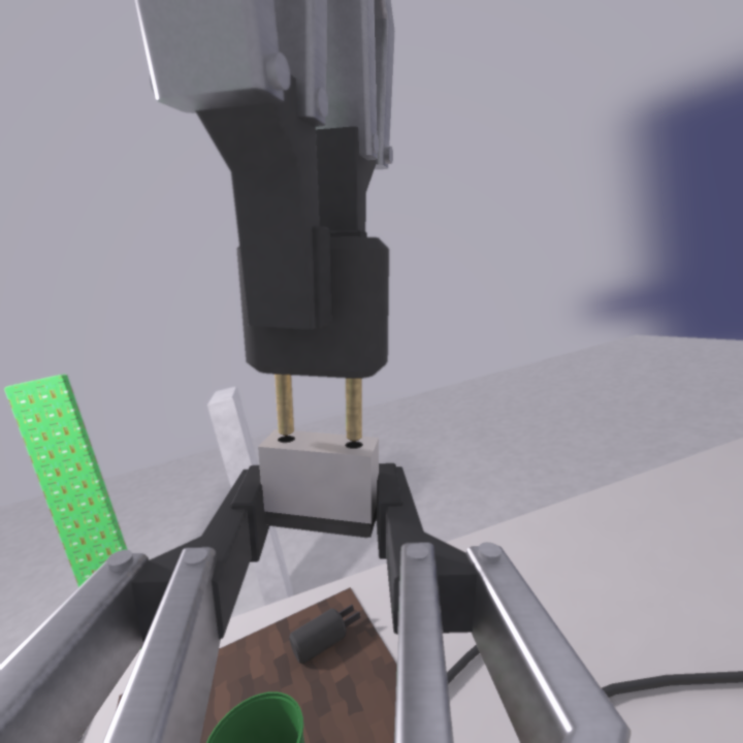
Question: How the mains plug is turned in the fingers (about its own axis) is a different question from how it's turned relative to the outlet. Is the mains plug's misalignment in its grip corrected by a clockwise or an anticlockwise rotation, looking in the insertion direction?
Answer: Clockwise
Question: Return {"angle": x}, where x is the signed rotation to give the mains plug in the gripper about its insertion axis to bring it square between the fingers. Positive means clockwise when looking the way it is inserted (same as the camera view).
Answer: {"angle": 6}
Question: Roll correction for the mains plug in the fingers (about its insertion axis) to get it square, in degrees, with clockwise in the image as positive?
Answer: 6°
